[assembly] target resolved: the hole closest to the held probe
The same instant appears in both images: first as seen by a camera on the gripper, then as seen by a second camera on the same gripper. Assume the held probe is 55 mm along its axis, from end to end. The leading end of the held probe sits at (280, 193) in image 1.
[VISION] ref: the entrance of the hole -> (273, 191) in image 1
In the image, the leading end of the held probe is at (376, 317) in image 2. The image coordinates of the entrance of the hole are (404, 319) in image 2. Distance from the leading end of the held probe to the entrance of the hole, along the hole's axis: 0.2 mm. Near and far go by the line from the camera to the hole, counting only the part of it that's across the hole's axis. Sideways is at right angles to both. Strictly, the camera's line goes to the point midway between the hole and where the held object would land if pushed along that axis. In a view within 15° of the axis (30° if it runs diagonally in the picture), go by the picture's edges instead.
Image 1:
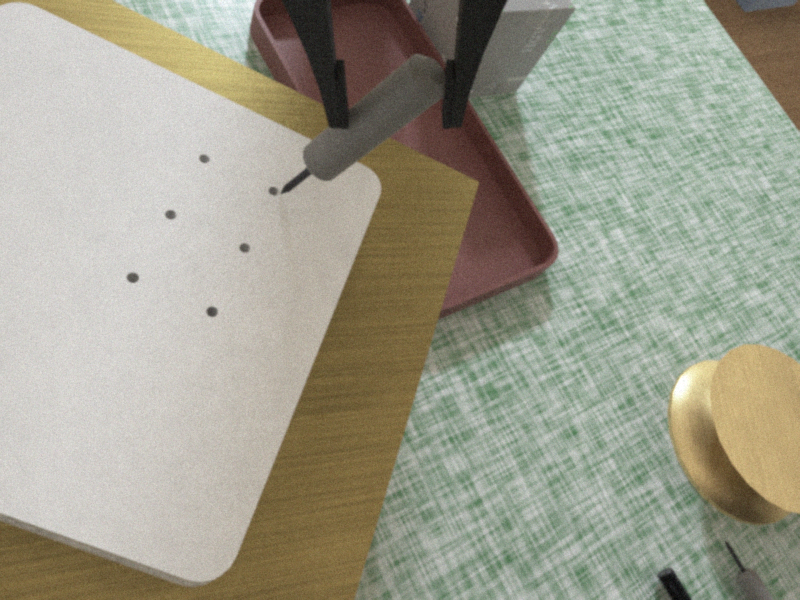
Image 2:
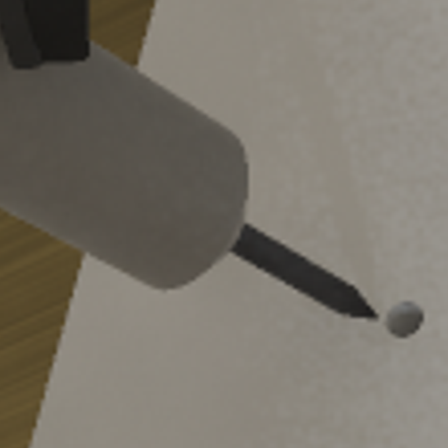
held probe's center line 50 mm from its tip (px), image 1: (416, 85)
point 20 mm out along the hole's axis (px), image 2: (293, 149)

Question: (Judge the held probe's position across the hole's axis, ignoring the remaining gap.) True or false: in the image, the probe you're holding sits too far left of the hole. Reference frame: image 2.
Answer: True

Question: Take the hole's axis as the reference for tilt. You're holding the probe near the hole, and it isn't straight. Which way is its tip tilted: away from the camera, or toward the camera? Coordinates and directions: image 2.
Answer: toward

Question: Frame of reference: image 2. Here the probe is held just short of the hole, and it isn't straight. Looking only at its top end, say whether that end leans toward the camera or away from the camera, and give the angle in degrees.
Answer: Away from the camera, 11°
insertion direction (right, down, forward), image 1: [-0.34, 0.41, 0.84]
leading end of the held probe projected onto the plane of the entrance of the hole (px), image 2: (377, 319)
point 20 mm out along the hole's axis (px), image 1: (289, 141)
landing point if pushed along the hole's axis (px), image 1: (280, 193)
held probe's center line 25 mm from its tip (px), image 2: (83, 147)

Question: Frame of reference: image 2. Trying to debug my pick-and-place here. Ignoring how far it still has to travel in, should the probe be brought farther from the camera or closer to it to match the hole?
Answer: Closer

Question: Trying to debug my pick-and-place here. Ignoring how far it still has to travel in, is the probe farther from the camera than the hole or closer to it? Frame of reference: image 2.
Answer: Farther

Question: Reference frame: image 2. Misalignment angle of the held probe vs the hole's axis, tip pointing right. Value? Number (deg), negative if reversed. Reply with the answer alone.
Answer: 18

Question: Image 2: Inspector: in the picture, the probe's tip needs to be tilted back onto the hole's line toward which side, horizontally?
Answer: Left
